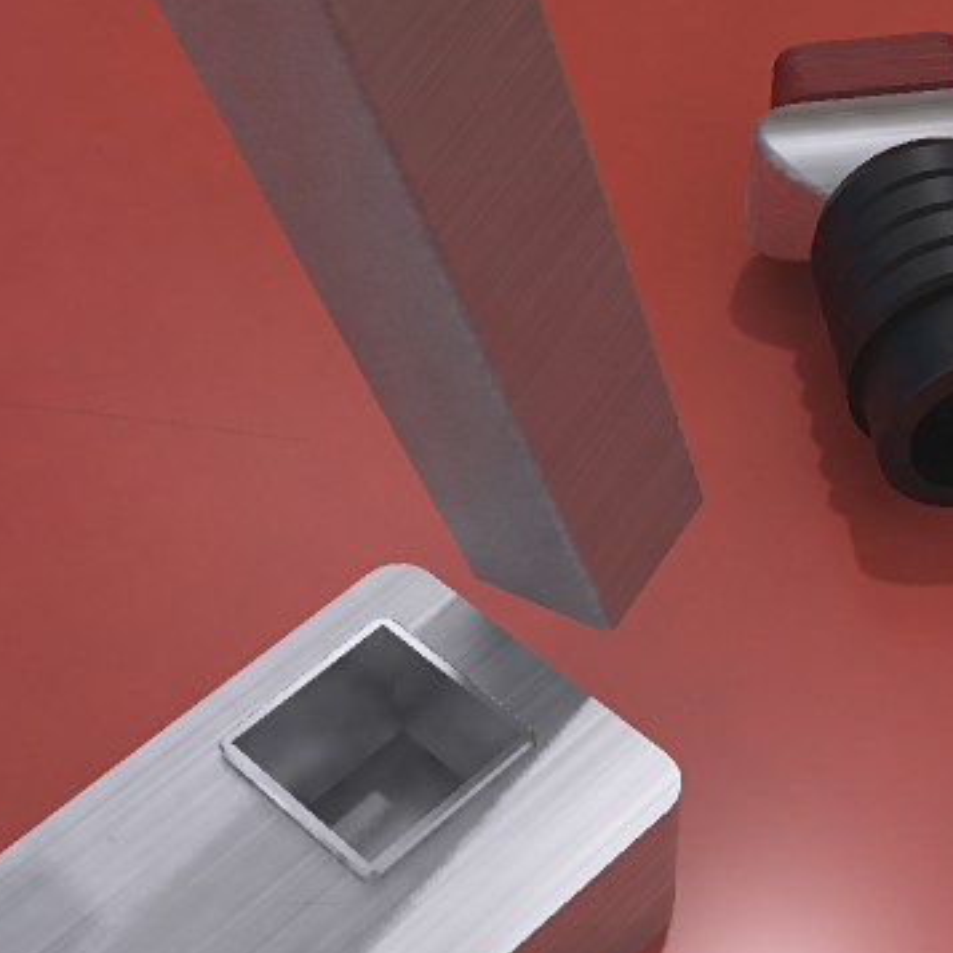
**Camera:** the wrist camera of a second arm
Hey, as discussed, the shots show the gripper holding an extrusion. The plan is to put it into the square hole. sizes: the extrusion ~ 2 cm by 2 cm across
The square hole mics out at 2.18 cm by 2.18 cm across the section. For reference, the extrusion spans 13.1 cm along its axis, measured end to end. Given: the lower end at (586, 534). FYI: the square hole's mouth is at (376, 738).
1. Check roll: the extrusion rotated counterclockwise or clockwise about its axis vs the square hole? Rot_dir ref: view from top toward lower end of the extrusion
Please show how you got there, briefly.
Across its lower end, its midline runs from (537, 604) to (634, 466)
Matched to the square hole, that would run from (526, 598) to (645, 471)
So it's rolled about 9° counterclockwise
Answer: counterclockwise

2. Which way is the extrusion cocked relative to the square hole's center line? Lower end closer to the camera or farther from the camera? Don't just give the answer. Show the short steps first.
If it were straight, the extrusion would be seen about 42° from end-on
It's seen about 40° from end-on
Its top leans 42 - 40 = 2° closer to the camera, so its lower end points farther from the camera
Answer: farther

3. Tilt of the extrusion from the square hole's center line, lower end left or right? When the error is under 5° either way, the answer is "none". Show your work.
Lower end at (586, 534)
50 mm back along its center line: (432, 183)
If it were straight, that would be at (576, 135)
The difference has a component of 148.7 px left
At about 11.71 px/mm, that's 148.7 / 11.71 = 12.7 mm
Its top leans asin(12.7 / 50) = 15° that way, so its lower end points right
Answer: right

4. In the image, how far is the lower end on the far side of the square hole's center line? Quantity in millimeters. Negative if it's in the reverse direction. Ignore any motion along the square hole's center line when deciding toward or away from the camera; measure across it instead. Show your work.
Lower end at (586, 534), square hole at (376, 738)
Gap along the axis ≈ 3.6 mm
Pushed straight in, it lands at (586, 556)
Its miss has a component of 158.9 px farther from the camera
Scale that way ≈ 7.23 px/mm
Offset = 158.9 / 7.23 = 22.0 mm
Answer: 22.0

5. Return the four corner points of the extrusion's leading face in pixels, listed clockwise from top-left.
(563, 441), (708, 493), (611, 635), (466, 574)

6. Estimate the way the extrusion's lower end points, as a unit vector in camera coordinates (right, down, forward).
[0.28, 0.44, 0.86]
